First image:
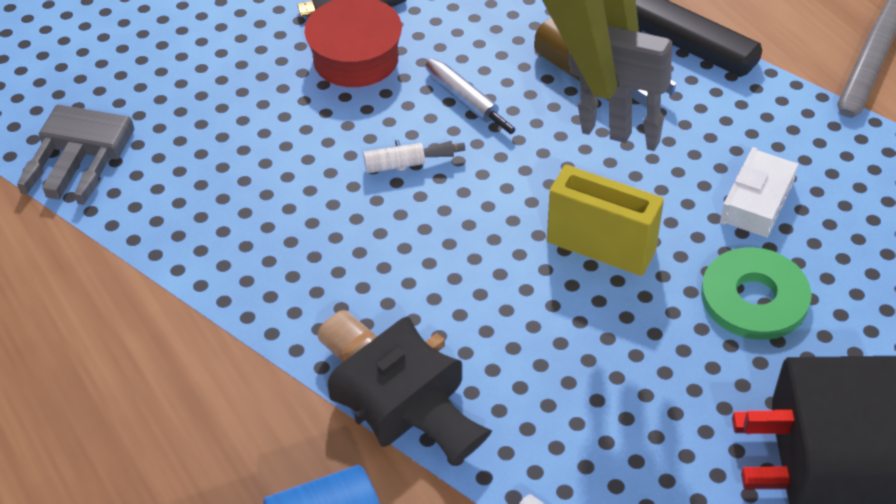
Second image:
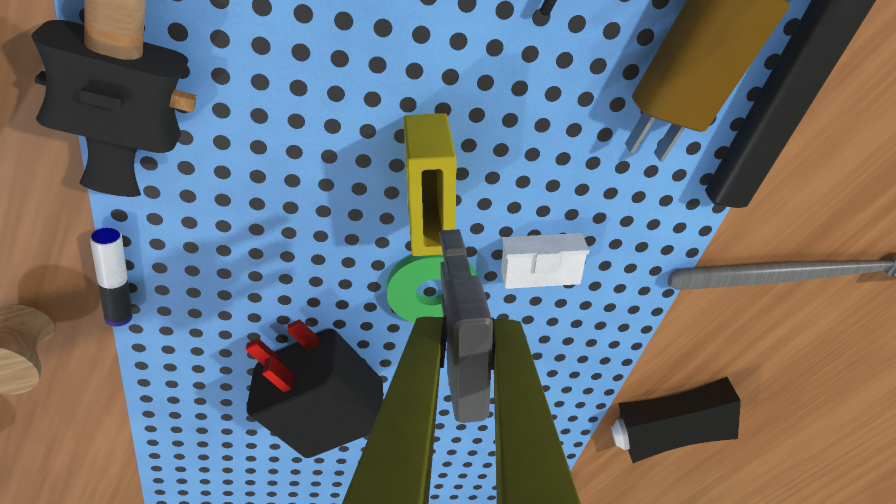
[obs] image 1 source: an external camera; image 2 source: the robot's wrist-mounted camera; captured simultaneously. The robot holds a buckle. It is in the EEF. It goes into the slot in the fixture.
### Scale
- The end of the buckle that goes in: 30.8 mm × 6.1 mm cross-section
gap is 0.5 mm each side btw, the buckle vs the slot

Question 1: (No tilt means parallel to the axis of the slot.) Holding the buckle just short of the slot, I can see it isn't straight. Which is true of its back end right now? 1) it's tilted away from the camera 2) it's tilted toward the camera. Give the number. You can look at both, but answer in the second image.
2

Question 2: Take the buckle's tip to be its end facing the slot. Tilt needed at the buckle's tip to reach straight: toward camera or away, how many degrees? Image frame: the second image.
Toward, 6°

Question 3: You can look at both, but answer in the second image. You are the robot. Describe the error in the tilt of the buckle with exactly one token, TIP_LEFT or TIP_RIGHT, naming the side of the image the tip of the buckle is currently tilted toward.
TIP_LEFT

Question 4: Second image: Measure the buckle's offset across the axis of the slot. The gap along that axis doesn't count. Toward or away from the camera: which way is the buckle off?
Away from the camera
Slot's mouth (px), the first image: (606, 193)
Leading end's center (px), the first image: (620, 137)
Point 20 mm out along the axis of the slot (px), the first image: (610, 156)
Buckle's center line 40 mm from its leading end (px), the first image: (619, 47)
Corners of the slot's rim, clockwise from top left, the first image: (571, 174), (650, 201), (643, 214), (563, 186)
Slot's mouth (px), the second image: (432, 209)
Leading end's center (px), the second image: (450, 268)
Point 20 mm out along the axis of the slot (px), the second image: (438, 247)
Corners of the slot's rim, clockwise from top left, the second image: (421, 170), (443, 168), (443, 245), (423, 247)
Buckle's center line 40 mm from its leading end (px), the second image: (470, 361)
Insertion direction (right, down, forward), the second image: [-0.10, -0.64, 0.76]
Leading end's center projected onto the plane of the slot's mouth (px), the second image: (441, 214)
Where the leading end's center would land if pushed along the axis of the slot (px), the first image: (614, 190)
